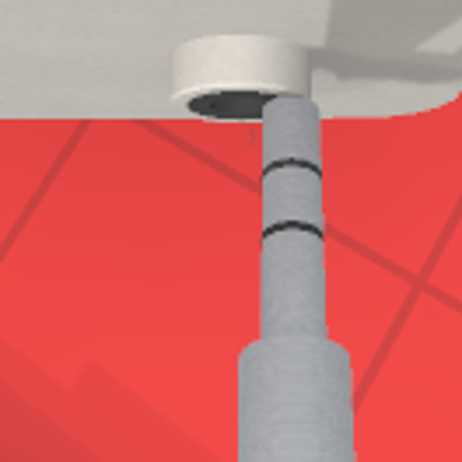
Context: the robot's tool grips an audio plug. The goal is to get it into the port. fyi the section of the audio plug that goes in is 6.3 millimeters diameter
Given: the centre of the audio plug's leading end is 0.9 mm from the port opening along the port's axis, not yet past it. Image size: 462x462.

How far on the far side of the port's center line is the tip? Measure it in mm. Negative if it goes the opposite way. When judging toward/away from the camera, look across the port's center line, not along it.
-3.4
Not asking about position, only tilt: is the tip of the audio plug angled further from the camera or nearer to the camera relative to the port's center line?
Further
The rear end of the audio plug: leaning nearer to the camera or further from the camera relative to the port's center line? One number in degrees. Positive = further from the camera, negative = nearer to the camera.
-20.4
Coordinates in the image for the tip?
[290, 105]
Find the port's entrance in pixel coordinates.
[240, 105]
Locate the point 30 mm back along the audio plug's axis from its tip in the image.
[294, 360]
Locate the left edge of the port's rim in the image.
[210, 105]
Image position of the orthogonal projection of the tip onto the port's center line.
[240, 113]
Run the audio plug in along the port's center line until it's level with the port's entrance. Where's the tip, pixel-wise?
[290, 97]
